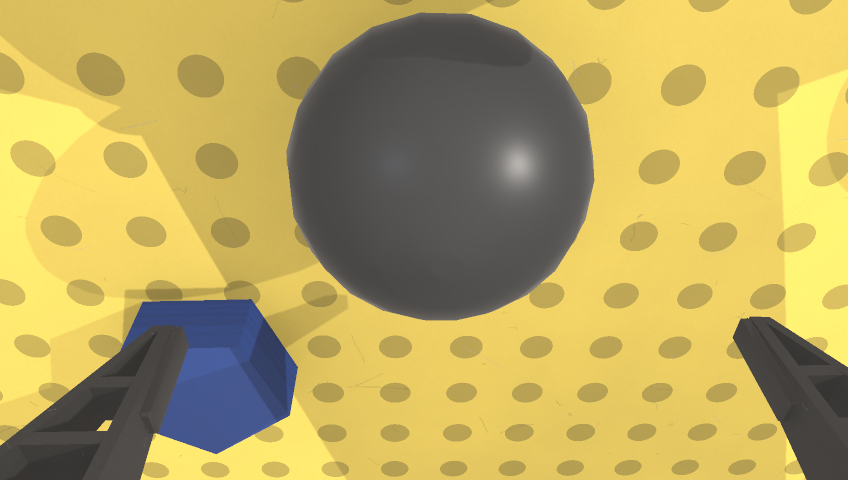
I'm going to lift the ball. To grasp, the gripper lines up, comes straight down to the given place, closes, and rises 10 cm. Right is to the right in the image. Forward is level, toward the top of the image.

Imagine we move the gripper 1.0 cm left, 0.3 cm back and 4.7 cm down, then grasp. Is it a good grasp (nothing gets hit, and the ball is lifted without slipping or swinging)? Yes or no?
No
